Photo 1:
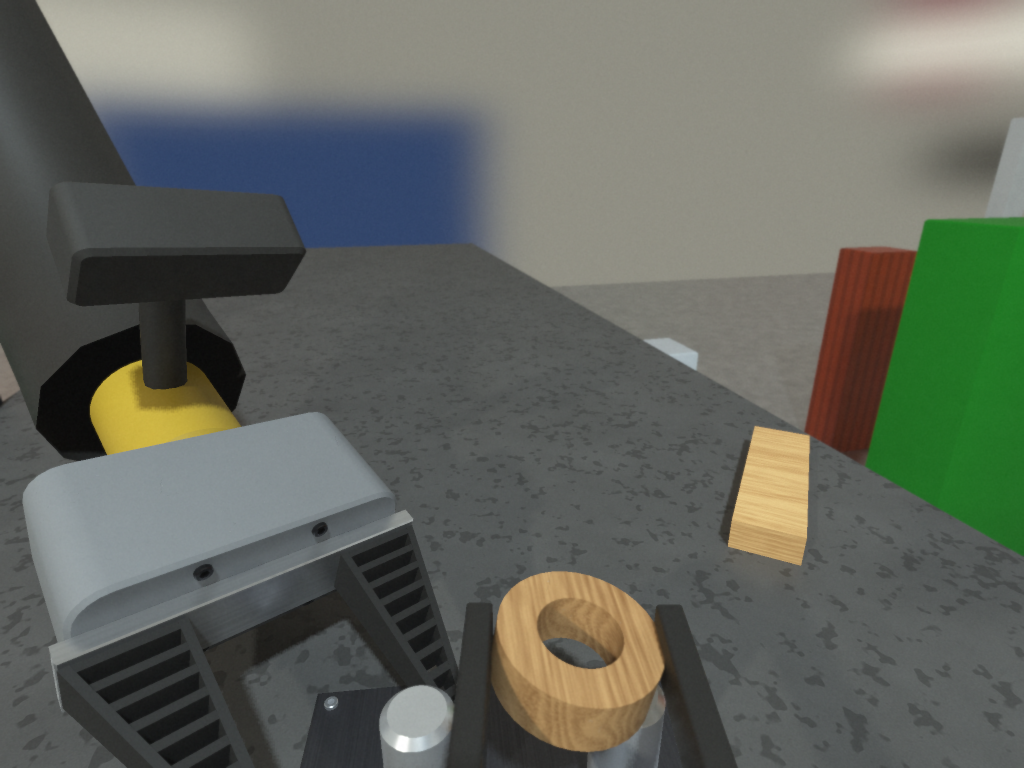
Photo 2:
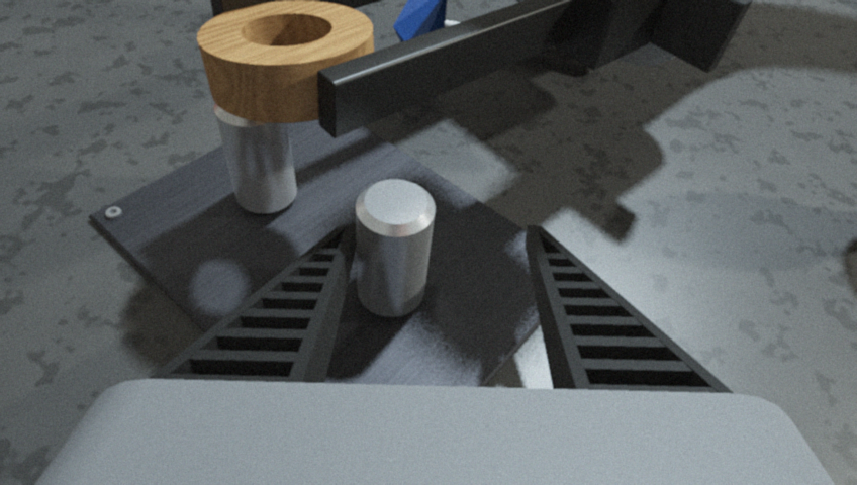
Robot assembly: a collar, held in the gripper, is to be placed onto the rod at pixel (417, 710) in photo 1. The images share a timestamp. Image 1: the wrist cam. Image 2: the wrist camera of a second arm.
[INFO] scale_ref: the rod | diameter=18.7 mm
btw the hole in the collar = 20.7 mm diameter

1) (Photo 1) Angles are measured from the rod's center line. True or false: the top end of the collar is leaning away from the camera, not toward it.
False
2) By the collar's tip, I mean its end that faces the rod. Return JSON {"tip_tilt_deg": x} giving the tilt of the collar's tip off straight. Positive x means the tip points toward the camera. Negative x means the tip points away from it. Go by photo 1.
{"tip_tilt_deg": -3}
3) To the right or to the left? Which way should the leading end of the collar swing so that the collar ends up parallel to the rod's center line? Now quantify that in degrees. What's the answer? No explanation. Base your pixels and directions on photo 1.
right, 9°
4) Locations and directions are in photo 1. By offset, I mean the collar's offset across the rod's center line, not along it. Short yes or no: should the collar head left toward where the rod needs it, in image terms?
Yes
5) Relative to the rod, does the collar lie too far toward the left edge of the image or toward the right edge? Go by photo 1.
It lies too far toward the right edge.
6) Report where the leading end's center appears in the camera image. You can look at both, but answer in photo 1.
[569, 672]
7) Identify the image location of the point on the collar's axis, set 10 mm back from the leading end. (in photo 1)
[577, 642]
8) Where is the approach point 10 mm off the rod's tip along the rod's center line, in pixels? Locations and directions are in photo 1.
[414, 680]
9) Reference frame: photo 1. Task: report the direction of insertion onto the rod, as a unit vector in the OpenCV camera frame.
[0.00, 0.94, 0.35]
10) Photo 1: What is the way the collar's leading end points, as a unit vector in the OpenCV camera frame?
[-0.15, 0.91, 0.39]
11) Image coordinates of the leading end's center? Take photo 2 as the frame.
[295, 84]
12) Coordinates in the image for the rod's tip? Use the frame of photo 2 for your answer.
[396, 200]
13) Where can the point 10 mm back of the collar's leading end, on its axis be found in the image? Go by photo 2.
[289, 44]
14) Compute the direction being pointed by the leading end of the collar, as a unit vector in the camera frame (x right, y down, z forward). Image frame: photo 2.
[-0.01, 0.76, 0.66]
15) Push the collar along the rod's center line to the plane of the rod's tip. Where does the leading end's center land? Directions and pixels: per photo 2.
[299, 122]
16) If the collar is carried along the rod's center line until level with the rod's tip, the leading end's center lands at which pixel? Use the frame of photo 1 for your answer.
[567, 707]
